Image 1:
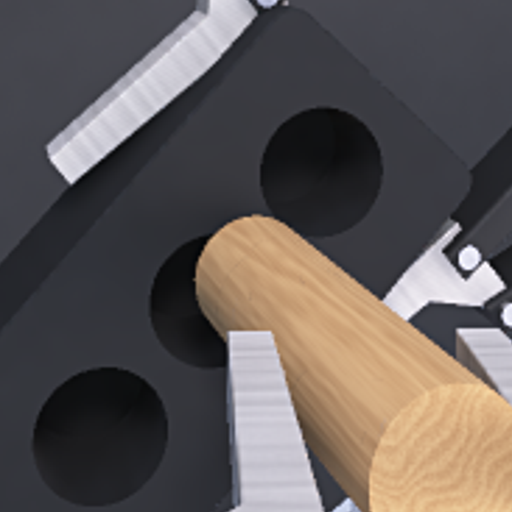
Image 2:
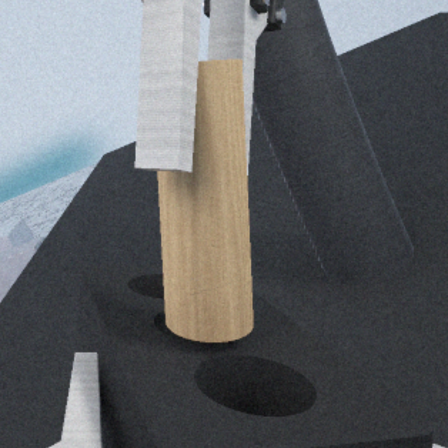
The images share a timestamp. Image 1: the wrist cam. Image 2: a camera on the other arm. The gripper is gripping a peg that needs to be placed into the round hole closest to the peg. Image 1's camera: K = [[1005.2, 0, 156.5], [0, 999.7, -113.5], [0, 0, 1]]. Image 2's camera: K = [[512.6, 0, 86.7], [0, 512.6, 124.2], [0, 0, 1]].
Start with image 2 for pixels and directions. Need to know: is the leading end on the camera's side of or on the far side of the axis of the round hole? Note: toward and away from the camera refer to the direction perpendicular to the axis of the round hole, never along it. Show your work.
Image 2: leading end at [208, 321], round hole at [199, 323]
Image 1: leading end at [252, 276], round hole at [214, 300]
Let g be the gap along the axis, d the offset away from image 2's camera, and s the offset to the right in image 2
s ≈ 2.3 mm
In image 2 it looks 0.7 mm out along the axis: 0.93 g + 0.37 d = 0.7
In image 1 it looks 7.8 mm across the axis (right is positive): -0.99 d + 0.16 s = 7.8
Solving: g = 3.7 mm, d = -7.5 mm
Answer: camera's side
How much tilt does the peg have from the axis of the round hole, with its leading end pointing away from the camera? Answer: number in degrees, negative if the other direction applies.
+3
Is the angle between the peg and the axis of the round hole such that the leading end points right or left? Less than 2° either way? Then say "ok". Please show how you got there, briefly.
Leading end at [208, 321]
50 mm back along its center line: [199, 120]
If it were straight, that would be at [210, 120]
The difference has a component of 11.4 px left
At about 4.2 px/mm, that's 11.4 / 4.2 = 2.7 mm
Its rear end leans asin(2.7 / 50) = 3° that way, so its leading end points right
Answer: right
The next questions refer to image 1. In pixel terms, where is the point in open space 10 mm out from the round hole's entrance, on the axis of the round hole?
[229, 322]
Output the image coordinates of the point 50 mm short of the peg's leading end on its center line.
[392, 416]
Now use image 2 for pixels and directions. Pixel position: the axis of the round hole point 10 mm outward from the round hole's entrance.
[199, 285]
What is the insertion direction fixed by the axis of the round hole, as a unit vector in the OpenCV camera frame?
[0.00, 1.00, 0.02]
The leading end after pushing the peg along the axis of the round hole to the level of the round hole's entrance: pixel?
[208, 336]
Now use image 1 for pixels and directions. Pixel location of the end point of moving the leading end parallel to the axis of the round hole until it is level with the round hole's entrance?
[246, 268]
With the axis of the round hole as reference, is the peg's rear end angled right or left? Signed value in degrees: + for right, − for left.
+4
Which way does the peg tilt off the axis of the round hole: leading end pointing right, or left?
left
